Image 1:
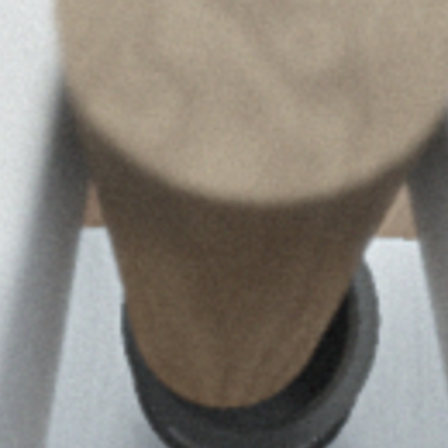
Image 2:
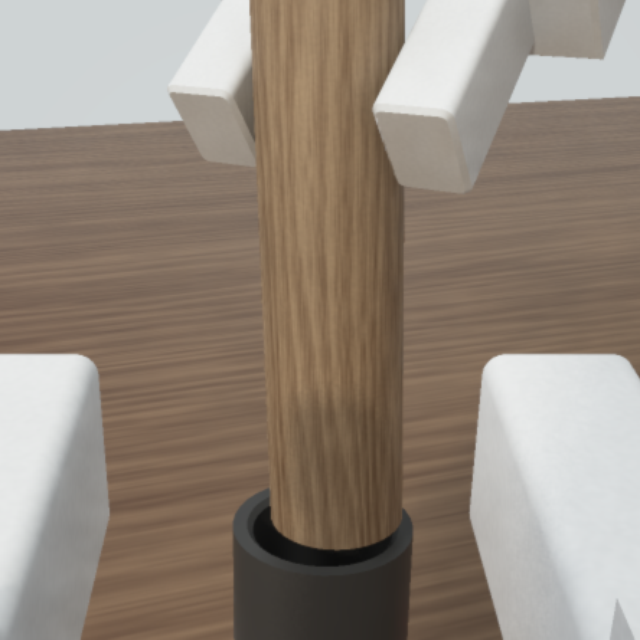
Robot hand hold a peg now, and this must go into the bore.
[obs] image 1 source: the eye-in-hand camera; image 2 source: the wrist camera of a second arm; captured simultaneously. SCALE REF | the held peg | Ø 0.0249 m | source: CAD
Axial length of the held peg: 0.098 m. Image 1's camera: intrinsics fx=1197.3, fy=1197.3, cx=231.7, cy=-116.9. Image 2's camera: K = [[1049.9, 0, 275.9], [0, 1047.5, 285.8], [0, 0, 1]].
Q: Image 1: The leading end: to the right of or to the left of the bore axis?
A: left
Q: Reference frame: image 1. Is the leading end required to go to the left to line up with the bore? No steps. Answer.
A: no
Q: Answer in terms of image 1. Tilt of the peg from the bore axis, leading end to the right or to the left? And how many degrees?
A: 1.5 deg left
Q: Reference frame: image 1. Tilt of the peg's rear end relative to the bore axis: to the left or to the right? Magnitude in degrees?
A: 1.5 deg right
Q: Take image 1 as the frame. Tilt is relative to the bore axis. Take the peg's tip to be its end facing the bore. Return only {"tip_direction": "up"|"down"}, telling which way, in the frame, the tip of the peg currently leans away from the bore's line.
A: {"tip_direction": "down"}
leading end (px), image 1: (226, 304)
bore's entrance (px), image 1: (250, 313)
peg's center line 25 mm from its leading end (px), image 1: (231, 262)
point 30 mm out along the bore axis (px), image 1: (253, 274)
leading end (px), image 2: (336, 512)
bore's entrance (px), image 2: (322, 523)
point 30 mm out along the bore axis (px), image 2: (325, 380)
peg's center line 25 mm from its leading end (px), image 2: (334, 392)
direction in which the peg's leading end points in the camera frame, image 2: [0.04, 0.94, 0.33]
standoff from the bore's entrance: 3.8 mm
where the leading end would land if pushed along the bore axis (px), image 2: (336, 529)
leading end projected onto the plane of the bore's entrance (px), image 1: (226, 308)
